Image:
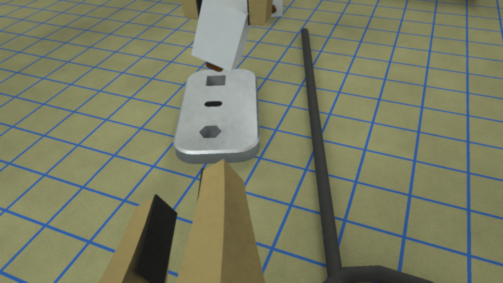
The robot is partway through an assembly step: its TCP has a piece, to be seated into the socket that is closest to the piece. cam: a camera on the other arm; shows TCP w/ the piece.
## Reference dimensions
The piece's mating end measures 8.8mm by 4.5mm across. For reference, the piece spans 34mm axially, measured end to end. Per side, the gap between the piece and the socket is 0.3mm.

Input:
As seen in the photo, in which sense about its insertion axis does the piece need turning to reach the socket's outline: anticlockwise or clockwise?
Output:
anticlockwise

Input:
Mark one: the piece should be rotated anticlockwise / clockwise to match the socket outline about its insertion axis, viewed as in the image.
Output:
anticlockwise

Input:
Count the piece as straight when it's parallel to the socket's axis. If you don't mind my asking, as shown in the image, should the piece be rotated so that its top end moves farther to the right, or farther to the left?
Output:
Its top end should move 18° farther to the left.

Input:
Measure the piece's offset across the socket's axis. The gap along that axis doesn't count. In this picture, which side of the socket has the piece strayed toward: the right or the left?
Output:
It has strayed toward the right.
